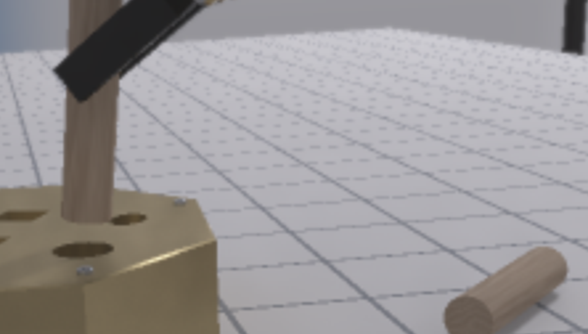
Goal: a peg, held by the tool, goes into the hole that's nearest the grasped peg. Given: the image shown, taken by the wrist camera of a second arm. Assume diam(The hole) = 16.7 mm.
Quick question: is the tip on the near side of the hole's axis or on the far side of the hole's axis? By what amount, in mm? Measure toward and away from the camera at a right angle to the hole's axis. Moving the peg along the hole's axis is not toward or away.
Hard to tell from this view: probably between 1.0 mm to the far side and 13.0 mm to the far side. A closer look or another angle would help.
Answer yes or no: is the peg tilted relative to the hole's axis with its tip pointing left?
Yes
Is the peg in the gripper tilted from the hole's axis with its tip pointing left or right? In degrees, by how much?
Left, 6°
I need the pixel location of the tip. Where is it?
[86, 217]
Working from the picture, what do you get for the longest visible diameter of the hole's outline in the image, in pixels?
63 px
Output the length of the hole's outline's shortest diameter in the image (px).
16 px
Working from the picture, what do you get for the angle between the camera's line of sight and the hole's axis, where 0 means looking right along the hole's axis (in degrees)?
76°
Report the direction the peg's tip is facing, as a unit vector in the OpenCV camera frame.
[-0.05, 0.95, 0.31]
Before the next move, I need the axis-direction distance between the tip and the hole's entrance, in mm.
7.6 mm
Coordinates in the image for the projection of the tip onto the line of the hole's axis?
[81, 221]
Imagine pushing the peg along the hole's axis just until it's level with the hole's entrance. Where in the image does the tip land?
[88, 245]
